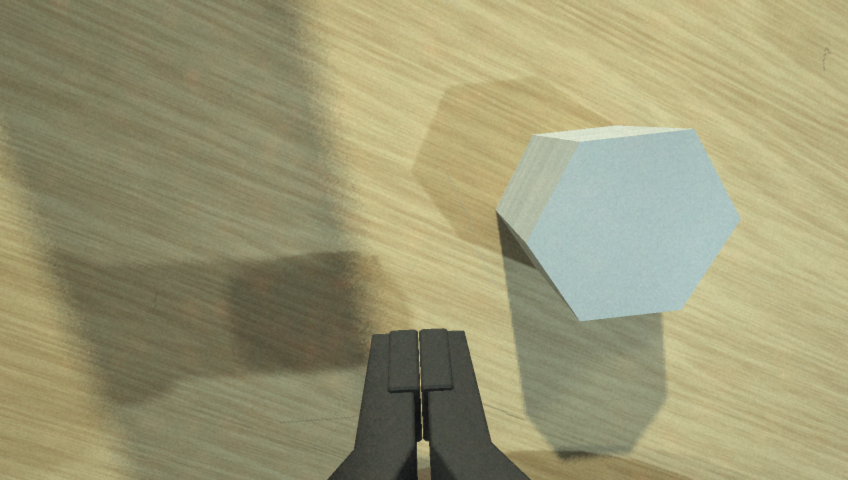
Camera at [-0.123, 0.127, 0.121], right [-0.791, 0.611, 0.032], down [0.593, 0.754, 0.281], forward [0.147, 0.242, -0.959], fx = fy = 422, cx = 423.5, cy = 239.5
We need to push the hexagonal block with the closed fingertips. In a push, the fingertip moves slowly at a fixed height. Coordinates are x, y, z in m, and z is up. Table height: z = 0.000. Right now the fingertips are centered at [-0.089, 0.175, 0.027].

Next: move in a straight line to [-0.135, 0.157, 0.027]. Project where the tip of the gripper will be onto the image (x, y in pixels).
[533, 189]

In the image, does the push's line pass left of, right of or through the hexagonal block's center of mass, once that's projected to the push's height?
Left of it

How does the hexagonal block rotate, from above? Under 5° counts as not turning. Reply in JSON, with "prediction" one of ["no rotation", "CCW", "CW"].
{"prediction": "CW"}

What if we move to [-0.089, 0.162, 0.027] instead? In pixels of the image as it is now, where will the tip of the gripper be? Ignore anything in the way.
[385, 320]

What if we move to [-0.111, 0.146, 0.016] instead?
[418, 210]

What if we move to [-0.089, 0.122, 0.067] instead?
[178, 250]

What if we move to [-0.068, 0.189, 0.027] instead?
[391, 437]

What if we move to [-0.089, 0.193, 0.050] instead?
[475, 479]
